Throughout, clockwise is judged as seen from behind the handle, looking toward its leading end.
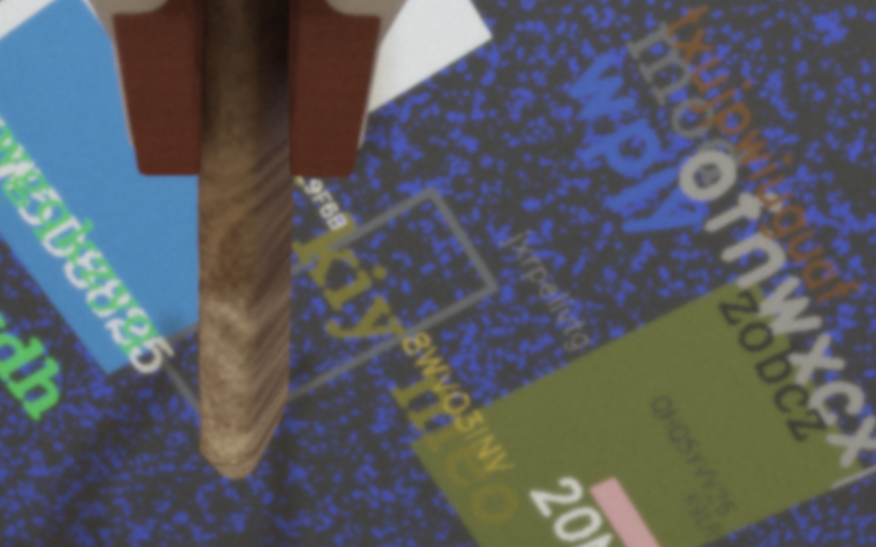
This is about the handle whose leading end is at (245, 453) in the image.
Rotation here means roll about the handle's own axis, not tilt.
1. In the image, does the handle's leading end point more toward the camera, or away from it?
Away
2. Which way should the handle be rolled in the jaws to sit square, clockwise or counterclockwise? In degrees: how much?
19° counterclockwise
